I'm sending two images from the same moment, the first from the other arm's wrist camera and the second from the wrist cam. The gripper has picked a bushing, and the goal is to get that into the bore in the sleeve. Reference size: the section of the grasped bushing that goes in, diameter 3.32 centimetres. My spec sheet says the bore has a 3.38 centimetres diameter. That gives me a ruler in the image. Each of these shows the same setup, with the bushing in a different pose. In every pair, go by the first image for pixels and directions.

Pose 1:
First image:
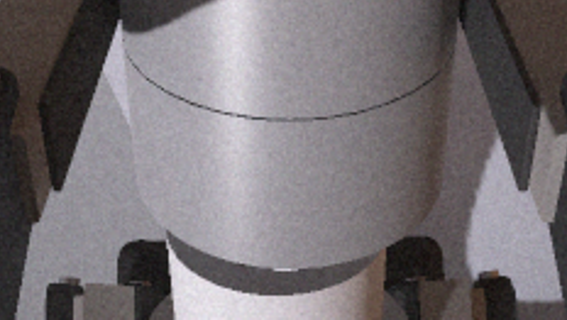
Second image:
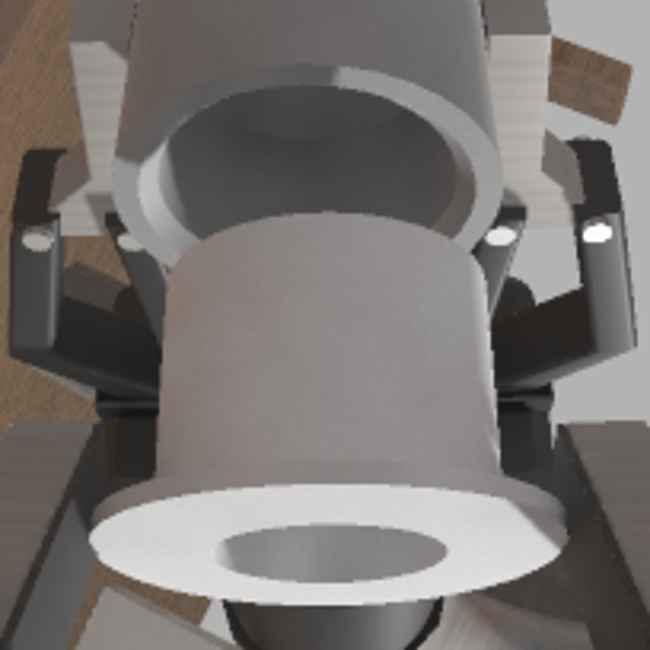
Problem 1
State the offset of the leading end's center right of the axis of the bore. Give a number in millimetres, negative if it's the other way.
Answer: -2.0

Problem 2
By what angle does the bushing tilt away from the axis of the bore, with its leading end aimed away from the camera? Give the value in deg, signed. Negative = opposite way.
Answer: 5

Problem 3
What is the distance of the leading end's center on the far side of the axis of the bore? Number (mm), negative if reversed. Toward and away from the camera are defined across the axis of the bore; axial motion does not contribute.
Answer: 0.8

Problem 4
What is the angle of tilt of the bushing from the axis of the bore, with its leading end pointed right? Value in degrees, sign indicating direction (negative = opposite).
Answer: 0

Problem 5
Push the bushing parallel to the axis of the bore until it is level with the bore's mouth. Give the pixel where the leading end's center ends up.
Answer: (275, 160)

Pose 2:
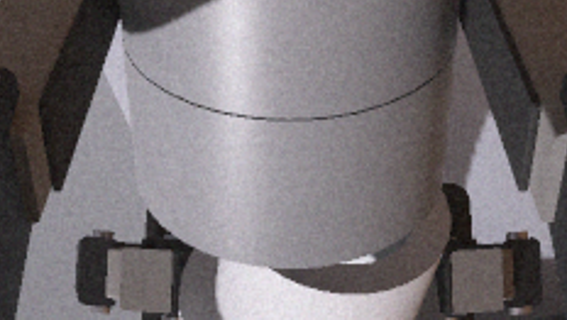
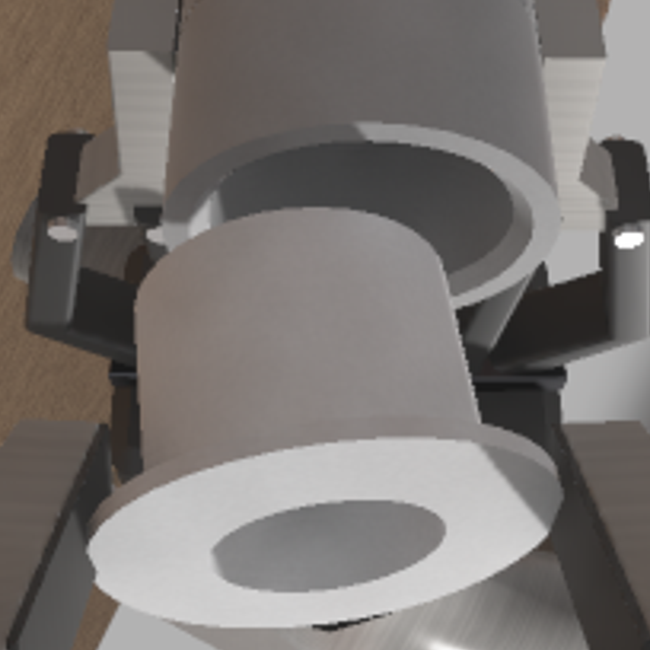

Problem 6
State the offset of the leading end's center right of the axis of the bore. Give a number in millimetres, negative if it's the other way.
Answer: 7.5

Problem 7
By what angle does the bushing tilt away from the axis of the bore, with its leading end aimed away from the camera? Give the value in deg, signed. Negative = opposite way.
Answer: -8

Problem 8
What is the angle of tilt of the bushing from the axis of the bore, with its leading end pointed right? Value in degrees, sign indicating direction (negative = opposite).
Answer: 8

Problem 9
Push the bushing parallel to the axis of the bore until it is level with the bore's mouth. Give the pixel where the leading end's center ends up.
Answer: (342, 164)

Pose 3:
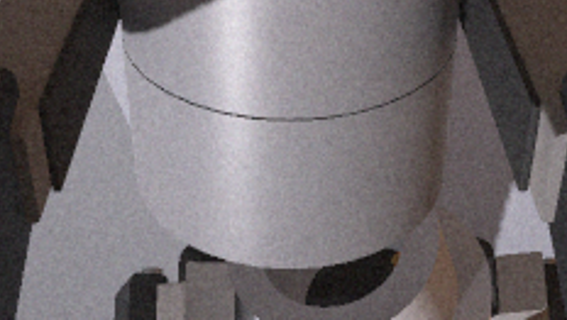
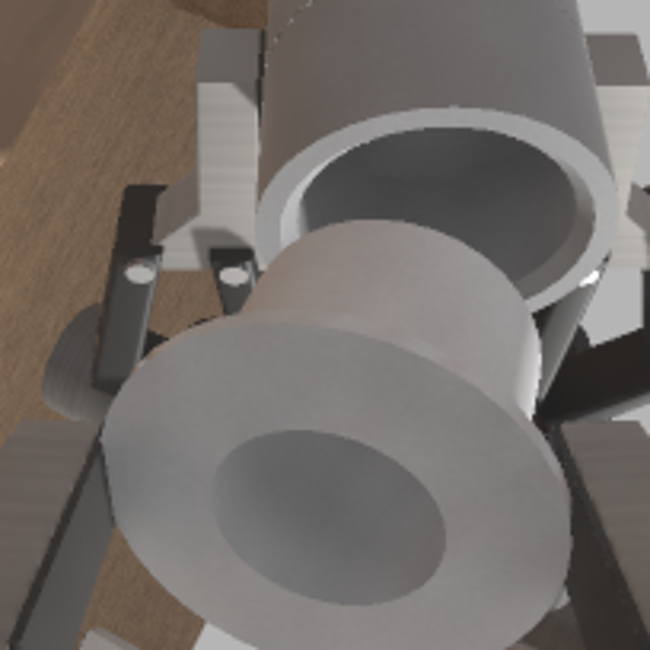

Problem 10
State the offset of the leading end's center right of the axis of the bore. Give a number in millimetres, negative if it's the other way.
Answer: 6.1

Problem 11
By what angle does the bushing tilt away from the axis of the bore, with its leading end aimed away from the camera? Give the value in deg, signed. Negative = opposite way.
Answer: -22

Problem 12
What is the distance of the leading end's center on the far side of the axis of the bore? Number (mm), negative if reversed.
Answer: 0.2

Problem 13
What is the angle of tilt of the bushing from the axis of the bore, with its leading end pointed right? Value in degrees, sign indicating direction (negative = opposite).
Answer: -14

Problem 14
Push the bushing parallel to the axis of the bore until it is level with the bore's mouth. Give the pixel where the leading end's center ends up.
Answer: (332, 163)
